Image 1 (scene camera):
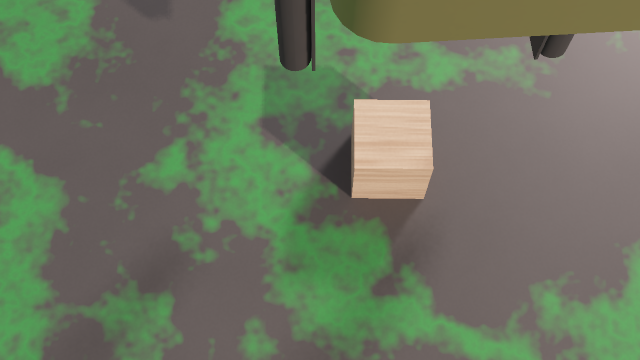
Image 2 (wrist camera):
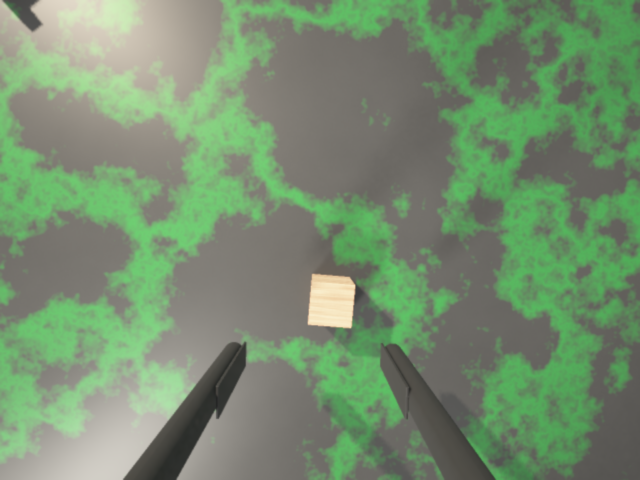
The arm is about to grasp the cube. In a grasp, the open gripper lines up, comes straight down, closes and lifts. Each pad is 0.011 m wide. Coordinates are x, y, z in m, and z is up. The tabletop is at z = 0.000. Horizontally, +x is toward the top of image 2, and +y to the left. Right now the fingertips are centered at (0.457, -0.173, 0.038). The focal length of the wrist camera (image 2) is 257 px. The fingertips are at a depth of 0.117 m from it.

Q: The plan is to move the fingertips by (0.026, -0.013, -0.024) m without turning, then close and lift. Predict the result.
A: It's held firmly, and lifts cleanly.

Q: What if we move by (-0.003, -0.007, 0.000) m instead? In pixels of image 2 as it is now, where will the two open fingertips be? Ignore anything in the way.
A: (261, 360) and (395, 361)
